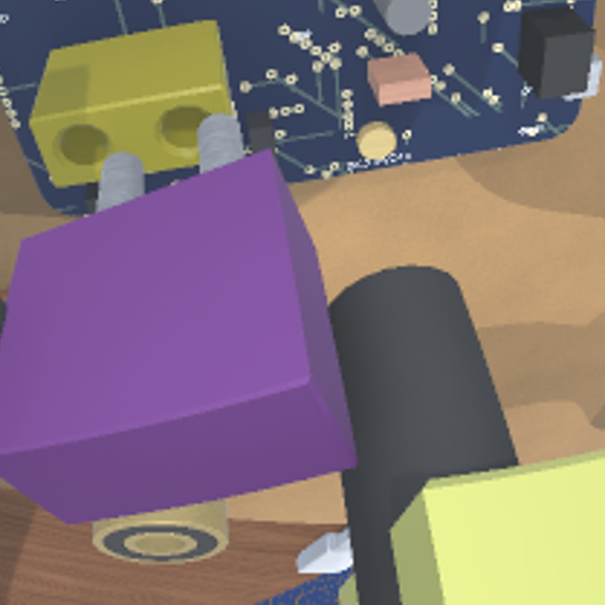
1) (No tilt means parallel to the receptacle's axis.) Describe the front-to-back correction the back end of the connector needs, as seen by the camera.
Leaning away from the camera
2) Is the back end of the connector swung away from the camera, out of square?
No
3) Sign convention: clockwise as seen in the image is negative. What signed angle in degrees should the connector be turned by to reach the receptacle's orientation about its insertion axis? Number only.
-14
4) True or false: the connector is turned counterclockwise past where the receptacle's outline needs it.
True
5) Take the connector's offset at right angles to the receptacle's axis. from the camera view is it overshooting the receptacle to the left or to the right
to the right
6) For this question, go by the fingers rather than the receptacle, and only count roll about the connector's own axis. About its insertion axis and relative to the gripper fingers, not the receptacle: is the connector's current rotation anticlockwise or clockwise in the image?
anticlockwise
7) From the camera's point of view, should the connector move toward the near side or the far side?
Toward the near side.
